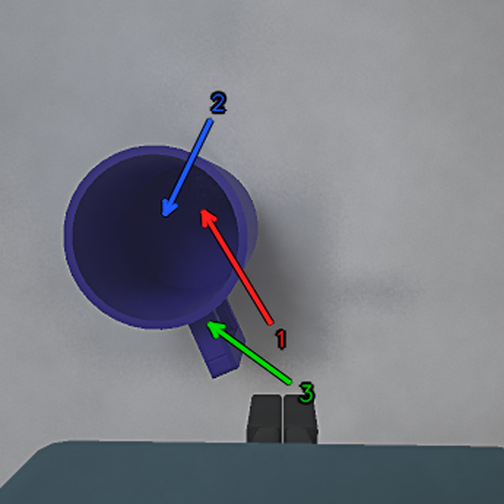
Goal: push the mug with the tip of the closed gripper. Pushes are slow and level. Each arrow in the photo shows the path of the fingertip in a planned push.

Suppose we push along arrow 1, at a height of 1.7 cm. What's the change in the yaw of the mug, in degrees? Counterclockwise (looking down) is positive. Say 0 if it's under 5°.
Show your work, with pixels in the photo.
The push goes from [270, 322] to [203, 212].
In the photo, it goes mostly up.
The center of mass is at [183, 243]. Projected to the push's height, it's at [189, 240].
The push's line passes right of the center of mass.
Pushing up, right of the center of mass, turns it counterclockwise.
Answer: 22
